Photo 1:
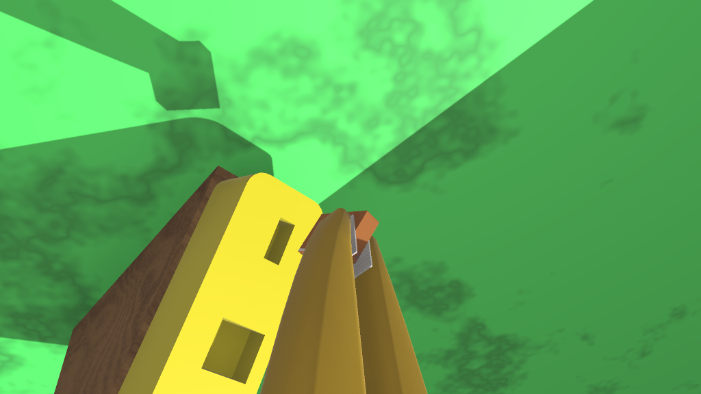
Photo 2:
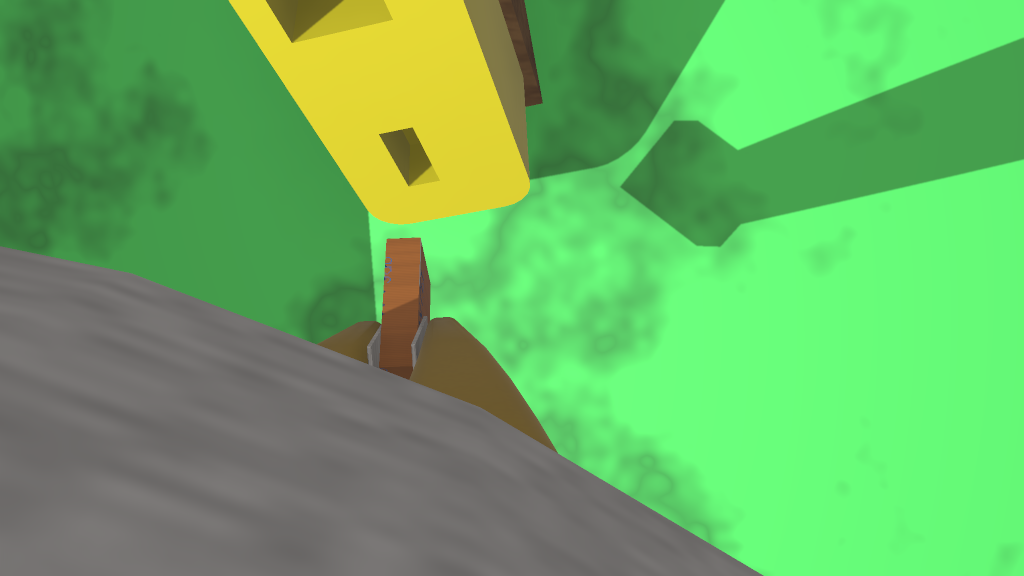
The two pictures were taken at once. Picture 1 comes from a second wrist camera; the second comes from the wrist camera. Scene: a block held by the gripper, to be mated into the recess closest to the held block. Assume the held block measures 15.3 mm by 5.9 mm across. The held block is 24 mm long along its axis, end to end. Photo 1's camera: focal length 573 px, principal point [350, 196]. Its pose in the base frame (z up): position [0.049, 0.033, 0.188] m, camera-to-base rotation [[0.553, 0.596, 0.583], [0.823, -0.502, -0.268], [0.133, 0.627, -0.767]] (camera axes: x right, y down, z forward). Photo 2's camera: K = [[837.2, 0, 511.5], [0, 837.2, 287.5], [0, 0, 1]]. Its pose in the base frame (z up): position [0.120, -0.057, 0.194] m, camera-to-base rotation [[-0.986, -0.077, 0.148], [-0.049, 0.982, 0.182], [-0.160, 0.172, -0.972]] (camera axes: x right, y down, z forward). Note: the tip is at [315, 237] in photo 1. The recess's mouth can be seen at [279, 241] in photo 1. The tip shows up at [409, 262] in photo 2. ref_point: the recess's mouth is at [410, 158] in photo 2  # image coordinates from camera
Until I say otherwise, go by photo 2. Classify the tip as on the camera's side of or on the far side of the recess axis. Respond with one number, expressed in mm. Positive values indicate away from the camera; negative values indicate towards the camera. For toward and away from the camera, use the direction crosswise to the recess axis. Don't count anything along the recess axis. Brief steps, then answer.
Photo 2: tip at [409, 262], recess at [410, 158]
Photo 1: tip at [315, 237], recess at [279, 241]
Let g be the gap along the axis, d the offset away from photo 2's camera, and s the offset to the right in photo 2
s ≈ 0.5 mm
In photo 2 it looks 18.4 mm out along the axis: 0.76 g + 0.65 d = 18.4
In photo 1 it looks -1.0 mm across the axis (down is positive): -0.69 d - 0.72 s = -1.0
Solving: g = 23.4 mm, d = 0.9 mm
Answer: 0.9
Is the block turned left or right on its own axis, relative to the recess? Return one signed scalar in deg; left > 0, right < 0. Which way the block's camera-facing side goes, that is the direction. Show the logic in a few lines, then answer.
Across its tip, its midline runs from [393, 262] to [425, 261]
Matched to the recess, that would run from [394, 264] to [425, 259]
So it's rolled about 12° right
Answer: -12
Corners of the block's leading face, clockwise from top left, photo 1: [321, 214], [332, 224], [309, 261], [297, 251]
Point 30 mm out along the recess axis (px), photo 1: [326, 240]
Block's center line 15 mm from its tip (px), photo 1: [342, 237]
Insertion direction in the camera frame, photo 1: [-0.59, 0.07, 0.80]
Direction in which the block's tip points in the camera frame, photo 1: [-0.60, 0.07, 0.80]
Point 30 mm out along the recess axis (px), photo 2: [405, 290]
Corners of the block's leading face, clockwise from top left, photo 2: [386, 238], [420, 237], [430, 283], [399, 285]
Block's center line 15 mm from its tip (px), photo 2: [406, 336]
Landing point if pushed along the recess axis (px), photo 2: [412, 161]
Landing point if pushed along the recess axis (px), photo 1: [280, 238]
